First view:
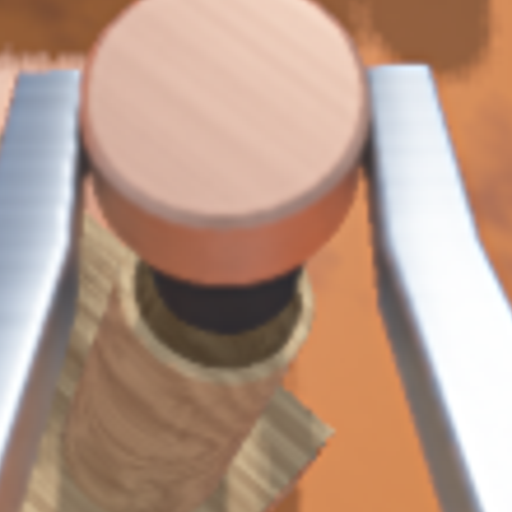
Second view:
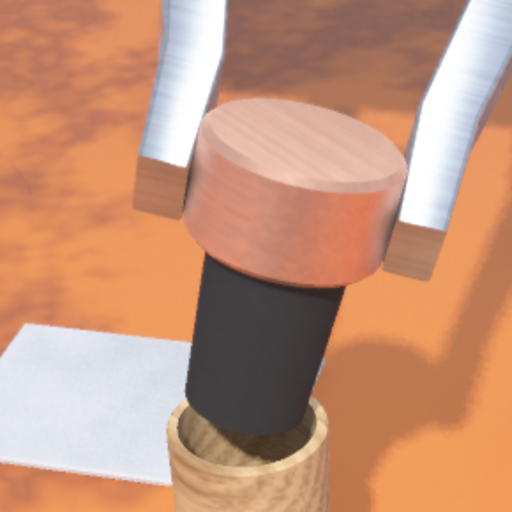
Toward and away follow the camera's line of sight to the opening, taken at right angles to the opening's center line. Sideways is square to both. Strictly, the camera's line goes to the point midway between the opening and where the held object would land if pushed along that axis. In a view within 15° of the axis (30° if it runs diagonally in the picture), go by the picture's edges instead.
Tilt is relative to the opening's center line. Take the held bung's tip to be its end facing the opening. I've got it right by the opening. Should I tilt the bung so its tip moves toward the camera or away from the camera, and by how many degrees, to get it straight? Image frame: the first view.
Tip toward the camera, 12°
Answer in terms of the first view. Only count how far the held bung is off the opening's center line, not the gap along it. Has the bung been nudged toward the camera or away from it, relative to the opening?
Away from it
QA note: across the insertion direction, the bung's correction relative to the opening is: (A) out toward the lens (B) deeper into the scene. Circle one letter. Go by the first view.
A
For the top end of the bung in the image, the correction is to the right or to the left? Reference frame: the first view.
right
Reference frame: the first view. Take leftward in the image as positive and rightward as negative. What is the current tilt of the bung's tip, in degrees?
-10°
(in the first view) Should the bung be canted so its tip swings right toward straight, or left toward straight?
Left
